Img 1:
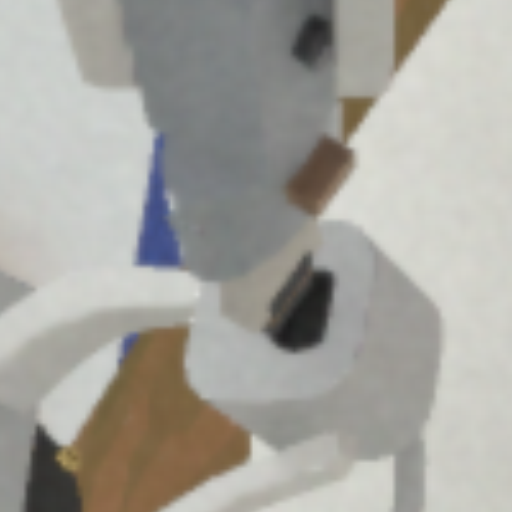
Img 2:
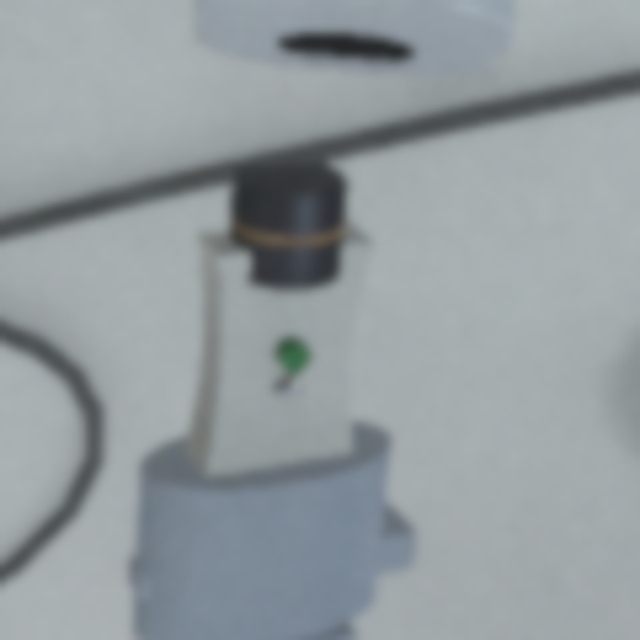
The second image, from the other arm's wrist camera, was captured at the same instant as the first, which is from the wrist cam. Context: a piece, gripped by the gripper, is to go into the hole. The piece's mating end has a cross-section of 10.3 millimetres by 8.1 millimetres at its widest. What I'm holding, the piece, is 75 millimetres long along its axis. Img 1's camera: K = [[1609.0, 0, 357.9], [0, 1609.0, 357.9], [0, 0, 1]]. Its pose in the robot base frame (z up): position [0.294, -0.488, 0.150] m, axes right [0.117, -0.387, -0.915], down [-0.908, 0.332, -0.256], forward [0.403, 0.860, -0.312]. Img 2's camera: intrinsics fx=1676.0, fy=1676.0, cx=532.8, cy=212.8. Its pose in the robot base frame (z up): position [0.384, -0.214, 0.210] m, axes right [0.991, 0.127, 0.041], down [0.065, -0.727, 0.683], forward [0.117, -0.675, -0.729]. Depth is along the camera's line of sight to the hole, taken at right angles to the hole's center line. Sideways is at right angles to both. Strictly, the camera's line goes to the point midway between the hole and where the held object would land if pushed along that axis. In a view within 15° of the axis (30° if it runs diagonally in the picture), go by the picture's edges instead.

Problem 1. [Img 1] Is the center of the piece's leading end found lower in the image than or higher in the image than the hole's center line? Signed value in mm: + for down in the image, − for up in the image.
1.5
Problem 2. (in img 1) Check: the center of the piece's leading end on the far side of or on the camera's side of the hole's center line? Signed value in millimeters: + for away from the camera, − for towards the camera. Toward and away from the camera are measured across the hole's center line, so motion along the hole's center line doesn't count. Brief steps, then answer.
Img 1: leading end at (274,298), hole at (304,309)
Img 2: leading end at (290,174), hole at (346,48)
Let g be the gap along the axis, d the offset away from img 1's camera, and s the offset downward in img 1
s ≈ 1.5 mm
In img 1 it looks 3.7 mm out along the axis: 0.65 g + 0.76 d = 3.7
In img 2 it looks 11.4 mm out along the axis: 0.97 g - 0.17 d - 0.15 s = 11.4
Solving: g = 11.2 mm, d = -4.7 mm
=> -4.7
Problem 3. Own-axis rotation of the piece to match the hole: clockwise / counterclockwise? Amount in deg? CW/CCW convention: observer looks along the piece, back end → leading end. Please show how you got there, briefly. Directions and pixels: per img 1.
Across its leading end, its midline runs from (249,284) to (300,313)
Matched to the hole, that would run from (244,294) to (305,303)
So it's rolled about 23° clockwise
=> counterclockwise, 23°
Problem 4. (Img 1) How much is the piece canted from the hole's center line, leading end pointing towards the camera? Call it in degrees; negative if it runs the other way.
-22
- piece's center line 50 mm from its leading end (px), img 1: (247,77)
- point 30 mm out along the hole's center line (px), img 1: (179,198)
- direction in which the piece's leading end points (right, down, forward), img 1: [0.00, 0.39, 0.92]
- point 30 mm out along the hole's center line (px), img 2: (324,389)
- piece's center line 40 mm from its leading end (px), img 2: (261,564)
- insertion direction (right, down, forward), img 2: [0.05, -0.99, 0.13]
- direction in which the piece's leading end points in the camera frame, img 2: [0.12, -0.94, -0.33]
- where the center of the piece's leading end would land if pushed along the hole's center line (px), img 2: (299,51)
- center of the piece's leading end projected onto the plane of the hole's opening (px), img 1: (318,336)
